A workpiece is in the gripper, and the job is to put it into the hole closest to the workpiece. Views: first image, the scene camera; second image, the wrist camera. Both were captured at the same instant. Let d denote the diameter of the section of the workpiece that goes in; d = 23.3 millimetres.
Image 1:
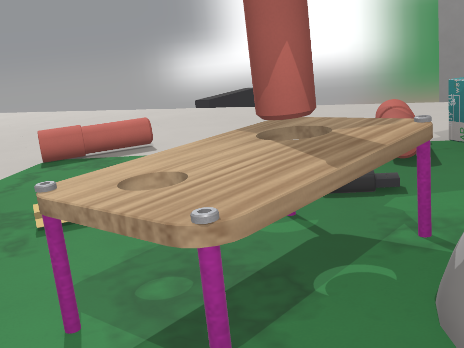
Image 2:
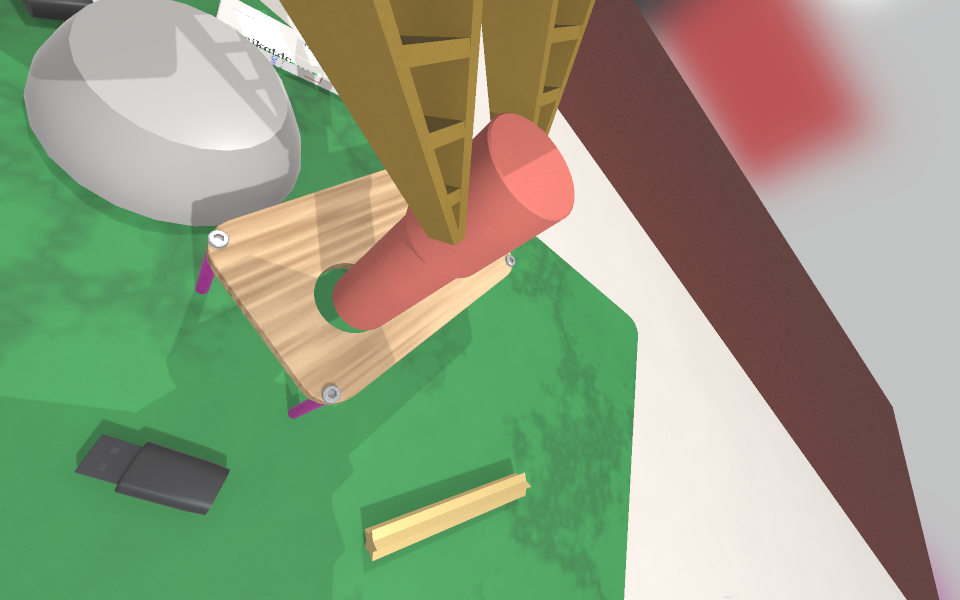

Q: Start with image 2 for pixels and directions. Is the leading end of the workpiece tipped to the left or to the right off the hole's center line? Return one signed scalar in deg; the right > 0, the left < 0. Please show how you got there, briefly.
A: Leading end at [361, 302]
50 mm back along its center line: [432, 245]
If it were straight, that would be at [429, 244]
The difference has a component of 3.3 px to the right
At about 3.18 px/mm, that's 3.3 / 3.18 = 1.0 mm
Its tail end leans asin(1.0 / 50) = 1° that way, so its leading end points to the left
So: -1
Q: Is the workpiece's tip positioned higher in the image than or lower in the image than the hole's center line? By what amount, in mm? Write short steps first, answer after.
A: Leading end at [361, 302], hole at [352, 297]
Gap along the axis ≈ 6.3 mm
Pushed straight in, it lands at [355, 307]
Its miss has a component of 9.1 px toward the bottom of the picture
Scale that way ≈ 2.36 px/mm
Offset = 9.1 / 2.36 = 3.9 mm
So: Lower, 3.9 mm
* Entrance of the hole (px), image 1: [293, 132]
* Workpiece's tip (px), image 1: [286, 115]
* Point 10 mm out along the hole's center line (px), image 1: [291, 106]
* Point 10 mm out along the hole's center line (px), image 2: [362, 288]
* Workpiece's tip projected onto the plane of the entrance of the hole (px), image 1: [287, 131]
